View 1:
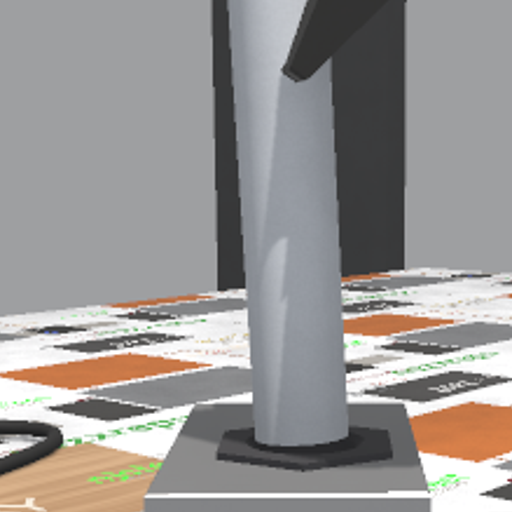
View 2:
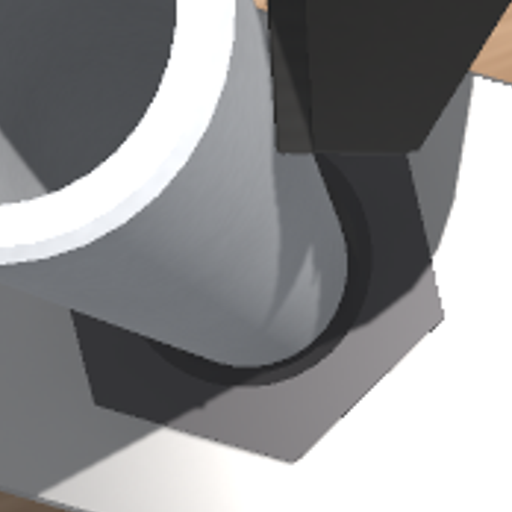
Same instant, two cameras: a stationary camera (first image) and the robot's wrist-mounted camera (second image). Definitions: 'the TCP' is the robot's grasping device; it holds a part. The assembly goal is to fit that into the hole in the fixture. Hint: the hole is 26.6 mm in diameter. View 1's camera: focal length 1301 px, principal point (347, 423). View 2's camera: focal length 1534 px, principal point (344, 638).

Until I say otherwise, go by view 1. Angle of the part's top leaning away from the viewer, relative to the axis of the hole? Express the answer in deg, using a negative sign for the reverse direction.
1
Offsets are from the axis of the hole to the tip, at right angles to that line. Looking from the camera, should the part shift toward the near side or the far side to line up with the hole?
Far side
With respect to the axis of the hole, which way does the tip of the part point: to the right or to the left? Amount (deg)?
right, 3°
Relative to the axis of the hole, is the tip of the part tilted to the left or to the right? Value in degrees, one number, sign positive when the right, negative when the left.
3
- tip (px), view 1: (301, 436)
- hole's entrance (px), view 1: (305, 440)
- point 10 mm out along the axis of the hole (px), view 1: (305, 401)
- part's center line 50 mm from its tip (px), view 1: (290, 232)
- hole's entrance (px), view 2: (243, 257)
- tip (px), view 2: (246, 264)
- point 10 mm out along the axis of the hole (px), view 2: (236, 243)
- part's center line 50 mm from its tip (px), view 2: (178, 197)
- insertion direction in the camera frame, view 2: [0.02, -0.09, 1.00]
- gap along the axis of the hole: 1.4 mm
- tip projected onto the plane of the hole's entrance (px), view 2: (247, 266)
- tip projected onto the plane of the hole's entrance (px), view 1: (302, 441)
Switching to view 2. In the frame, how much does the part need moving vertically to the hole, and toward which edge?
1.0 mm, toward the top edge
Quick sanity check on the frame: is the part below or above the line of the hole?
Below
